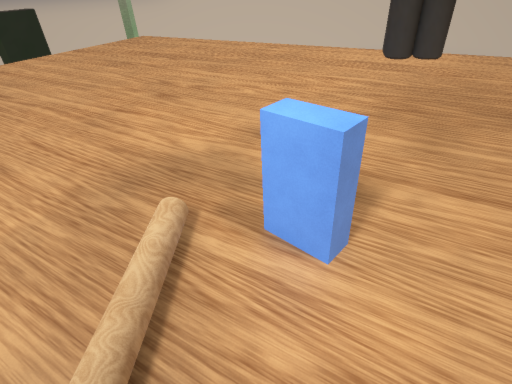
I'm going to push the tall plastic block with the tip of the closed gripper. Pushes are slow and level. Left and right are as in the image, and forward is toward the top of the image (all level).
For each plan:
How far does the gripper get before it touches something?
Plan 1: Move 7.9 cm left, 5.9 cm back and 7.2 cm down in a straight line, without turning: About 3.4 cm
